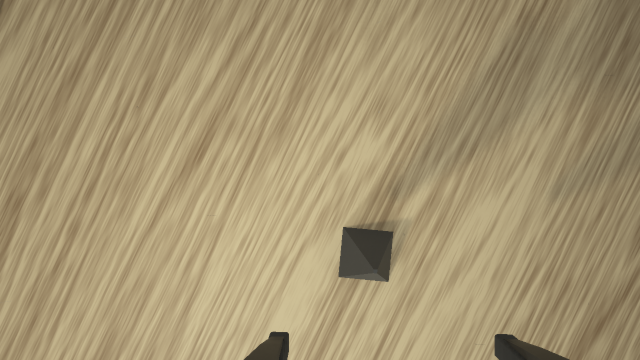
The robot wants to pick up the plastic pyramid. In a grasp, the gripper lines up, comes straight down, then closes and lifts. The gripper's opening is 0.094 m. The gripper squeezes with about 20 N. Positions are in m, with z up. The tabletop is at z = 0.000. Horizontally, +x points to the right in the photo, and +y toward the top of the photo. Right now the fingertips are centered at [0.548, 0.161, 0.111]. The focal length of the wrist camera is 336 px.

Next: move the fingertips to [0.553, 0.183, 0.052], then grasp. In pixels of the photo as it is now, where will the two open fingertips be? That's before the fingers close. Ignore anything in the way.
[306, 262] and [454, 264]

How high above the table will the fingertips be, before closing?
0.052 m

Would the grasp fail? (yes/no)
yes

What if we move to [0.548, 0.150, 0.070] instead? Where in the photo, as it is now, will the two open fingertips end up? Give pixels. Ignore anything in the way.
[296, 327] and [458, 329]

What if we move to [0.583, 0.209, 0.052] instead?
[354, 222] and [504, 223]

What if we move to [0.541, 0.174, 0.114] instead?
[273, 317] and [482, 319]

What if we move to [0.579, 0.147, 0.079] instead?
[350, 340] and [521, 342]

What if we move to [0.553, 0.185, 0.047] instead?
[308, 258] and [452, 259]

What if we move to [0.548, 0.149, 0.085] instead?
[293, 340] and [469, 342]
